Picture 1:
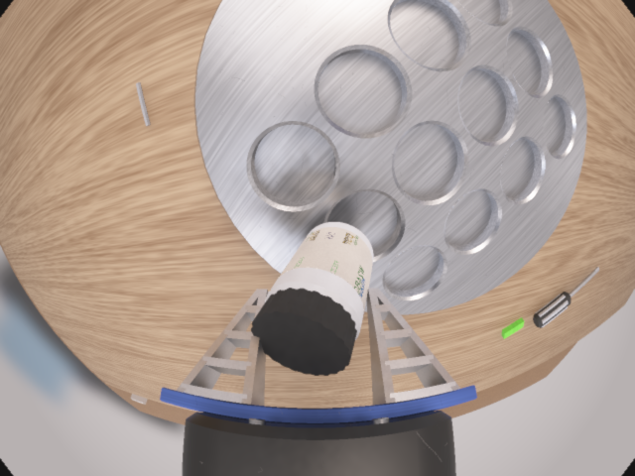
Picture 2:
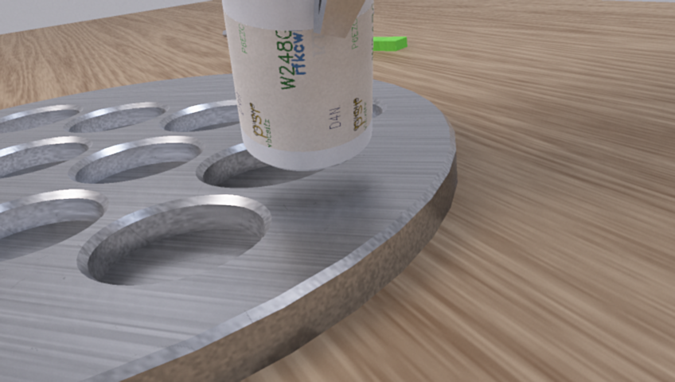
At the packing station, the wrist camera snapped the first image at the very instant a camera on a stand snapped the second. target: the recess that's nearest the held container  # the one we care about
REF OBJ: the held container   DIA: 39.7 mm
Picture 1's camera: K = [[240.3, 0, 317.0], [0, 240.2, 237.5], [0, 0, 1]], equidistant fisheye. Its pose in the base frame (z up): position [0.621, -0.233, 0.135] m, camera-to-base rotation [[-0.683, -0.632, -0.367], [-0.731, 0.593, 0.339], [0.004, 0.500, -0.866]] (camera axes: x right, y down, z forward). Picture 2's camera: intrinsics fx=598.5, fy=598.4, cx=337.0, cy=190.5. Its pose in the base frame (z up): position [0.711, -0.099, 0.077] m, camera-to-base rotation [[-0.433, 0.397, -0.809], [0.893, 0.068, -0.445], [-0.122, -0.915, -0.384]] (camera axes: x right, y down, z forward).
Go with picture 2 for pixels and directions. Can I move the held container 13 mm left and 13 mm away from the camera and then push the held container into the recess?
No. Tilt the held container's tail end 3° left and 16° away from the camera, pivoting on its leading end. Then make that move, and push it straight in.
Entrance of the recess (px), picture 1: (365, 229)
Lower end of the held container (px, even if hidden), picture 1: (338, 252)
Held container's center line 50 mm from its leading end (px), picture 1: (311, 317)
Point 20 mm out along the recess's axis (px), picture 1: (372, 247)
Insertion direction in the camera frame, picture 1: [0.00, -0.50, 0.87]
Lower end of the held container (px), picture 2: (307, 136)
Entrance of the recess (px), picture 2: (269, 158)
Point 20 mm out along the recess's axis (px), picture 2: (259, 100)
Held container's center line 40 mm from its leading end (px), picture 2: (299, 11)
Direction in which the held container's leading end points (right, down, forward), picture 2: [0.03, 0.78, 0.62]
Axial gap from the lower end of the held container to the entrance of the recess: 10 mm
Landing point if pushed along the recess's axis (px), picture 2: (312, 165)
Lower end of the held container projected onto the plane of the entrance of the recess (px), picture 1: (337, 243)
